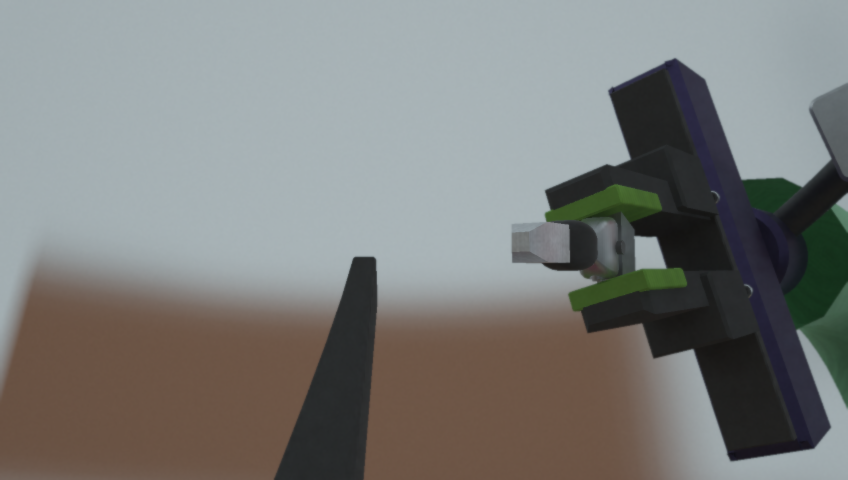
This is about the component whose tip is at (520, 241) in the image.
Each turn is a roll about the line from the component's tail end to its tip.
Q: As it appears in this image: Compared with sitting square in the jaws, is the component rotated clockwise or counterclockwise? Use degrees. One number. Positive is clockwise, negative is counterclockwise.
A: 16
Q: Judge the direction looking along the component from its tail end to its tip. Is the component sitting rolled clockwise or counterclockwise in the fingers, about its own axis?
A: Counterclockwise
